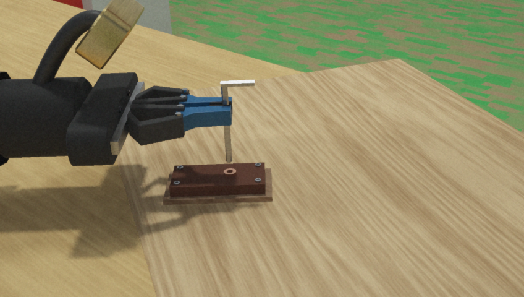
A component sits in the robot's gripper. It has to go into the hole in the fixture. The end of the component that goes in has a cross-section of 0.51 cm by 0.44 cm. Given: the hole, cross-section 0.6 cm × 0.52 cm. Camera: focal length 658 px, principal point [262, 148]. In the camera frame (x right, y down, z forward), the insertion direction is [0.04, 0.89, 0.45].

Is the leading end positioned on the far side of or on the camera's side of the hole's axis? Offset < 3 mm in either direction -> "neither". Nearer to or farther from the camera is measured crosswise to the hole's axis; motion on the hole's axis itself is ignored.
neither
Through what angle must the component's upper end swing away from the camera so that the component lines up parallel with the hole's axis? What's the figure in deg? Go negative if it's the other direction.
0
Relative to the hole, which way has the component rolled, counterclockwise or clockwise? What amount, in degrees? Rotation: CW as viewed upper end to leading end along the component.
Can't tell exactly from this view: somewhere between 23° clockwise and 50° counterclockwise. I'd look again from closer, or from another side.
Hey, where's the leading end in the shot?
[229, 161]
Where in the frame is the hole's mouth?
[229, 171]
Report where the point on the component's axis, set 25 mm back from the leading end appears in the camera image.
[227, 133]
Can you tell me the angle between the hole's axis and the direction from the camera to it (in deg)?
62
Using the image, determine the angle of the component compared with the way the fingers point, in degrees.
90
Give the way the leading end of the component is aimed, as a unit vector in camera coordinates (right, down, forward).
[0.04, 0.89, 0.45]
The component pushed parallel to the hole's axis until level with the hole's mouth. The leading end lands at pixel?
[229, 171]
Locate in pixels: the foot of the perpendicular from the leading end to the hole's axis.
[229, 161]
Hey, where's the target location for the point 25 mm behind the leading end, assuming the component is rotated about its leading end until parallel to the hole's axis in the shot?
[227, 133]
